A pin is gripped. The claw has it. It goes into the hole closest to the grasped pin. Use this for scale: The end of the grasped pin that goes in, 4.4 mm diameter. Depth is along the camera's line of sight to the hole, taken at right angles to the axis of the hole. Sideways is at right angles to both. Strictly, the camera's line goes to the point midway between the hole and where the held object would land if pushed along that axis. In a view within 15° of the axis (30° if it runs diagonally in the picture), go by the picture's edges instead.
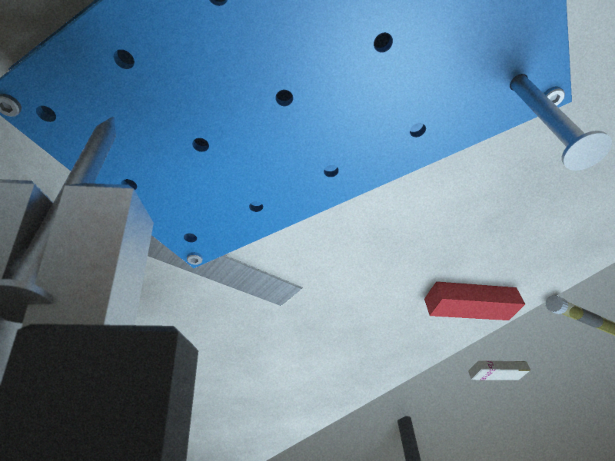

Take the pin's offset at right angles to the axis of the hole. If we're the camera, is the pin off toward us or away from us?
away from us
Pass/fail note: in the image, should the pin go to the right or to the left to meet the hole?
To the left
